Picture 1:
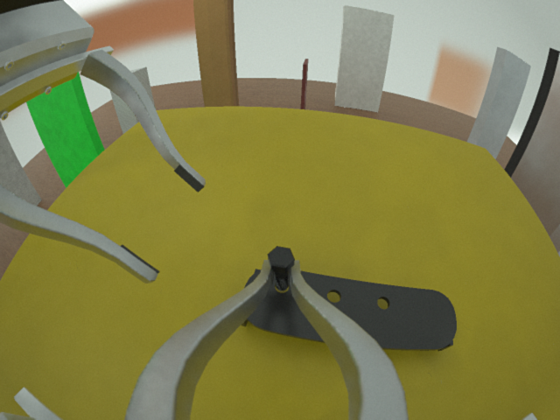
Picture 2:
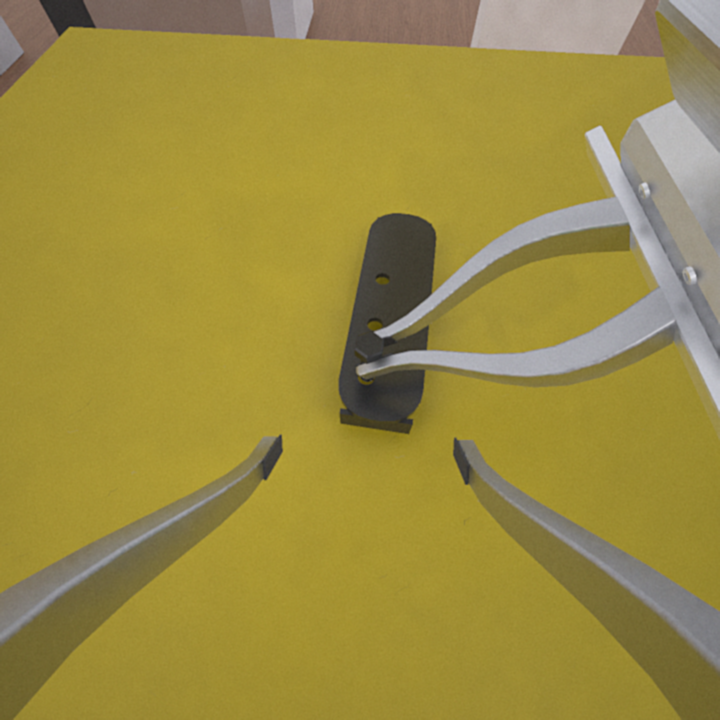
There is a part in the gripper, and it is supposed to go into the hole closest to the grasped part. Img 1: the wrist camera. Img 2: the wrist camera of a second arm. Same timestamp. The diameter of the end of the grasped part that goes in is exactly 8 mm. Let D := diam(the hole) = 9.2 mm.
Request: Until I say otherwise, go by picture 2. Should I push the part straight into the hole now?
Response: Not yet. Tilt the part's rear end 2° further from the camera, pivoting on its tip. Then guide it straight in.
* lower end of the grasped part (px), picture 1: (282, 285)
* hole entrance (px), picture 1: (282, 286)
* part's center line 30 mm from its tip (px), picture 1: (281, 260)
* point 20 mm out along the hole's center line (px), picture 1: (282, 270)
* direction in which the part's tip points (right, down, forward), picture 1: [0.03, 0.70, 0.71]
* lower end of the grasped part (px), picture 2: (367, 375)
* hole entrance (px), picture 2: (366, 376)
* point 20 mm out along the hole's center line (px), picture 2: (367, 358)
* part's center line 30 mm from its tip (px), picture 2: (369, 347)
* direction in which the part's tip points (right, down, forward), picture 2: [-0.01, 0.45, 0.89]
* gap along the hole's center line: 1.8 mm
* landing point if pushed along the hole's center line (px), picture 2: (367, 376)
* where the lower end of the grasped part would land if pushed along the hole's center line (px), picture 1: (282, 286)
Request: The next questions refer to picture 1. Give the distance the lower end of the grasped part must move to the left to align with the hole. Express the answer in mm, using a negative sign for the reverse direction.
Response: 0.0
